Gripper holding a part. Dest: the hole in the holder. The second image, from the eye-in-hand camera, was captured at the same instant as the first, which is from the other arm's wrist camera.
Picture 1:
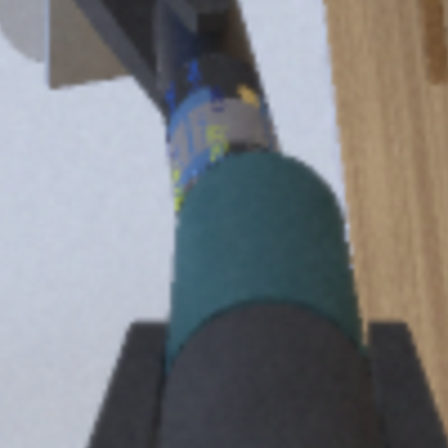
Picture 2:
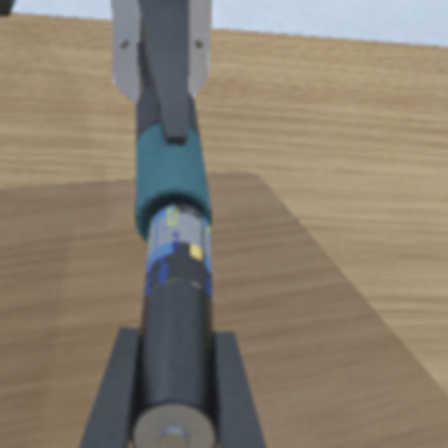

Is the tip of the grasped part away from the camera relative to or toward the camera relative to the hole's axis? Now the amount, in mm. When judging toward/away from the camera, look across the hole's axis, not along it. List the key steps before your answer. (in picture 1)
Picture 1: tip at (236,213), hole at (260,234)
Picture 2: tip at (179,231), hole at (174,220)
Let g be the gap along the axis, d the offset away from picture 1's camera, and s the offset to the right in picture 1
s ≈ -3.5 mm
In picture 1 it looks 3.1 mm out along the axis: 0.49 g - 0.87 d - 0.02 s = 3.1
In picture 2 it looks 3.2 mm out along the axis: 0.68 g + 0.09 d + 0.73 s = 3.2
Solving: g = 8.3 mm, d = 1.2 mm
Answer: away, 1.2 mm
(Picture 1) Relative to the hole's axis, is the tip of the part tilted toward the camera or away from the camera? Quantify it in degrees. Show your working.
Tip at (236,213)
50 mm back along its center line: (203,52)
If it were straight, that would be at (234,72)
The difference has a component of 23.4 px toward the camera
At about 5.18 px/mm, that's 23.4 / 5.18 = 4.5 mm
Its back end leans asin(4.5 / 50) = 5° that way, so its tip points away from the camera
Answer: away, 5°
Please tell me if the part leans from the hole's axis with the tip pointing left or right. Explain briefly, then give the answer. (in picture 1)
Tip at (236,213)
50 mm back along its center line: (203,52)
If it were straight, that would be at (234,72)
The difference has a component of 30.1 px left
At about 5.19 px/mm, that's 30.1 / 5.19 = 5.8 mm
Its back end leans asin(5.8 / 50) = 7° that way, so its tip points right
Answer: right
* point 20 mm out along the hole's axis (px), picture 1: (257,165)
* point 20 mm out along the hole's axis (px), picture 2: (177,271)
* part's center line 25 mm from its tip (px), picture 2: (178,292)
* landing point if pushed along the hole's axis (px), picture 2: (178,211)
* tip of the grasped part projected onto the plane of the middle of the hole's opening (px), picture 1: (236,243)
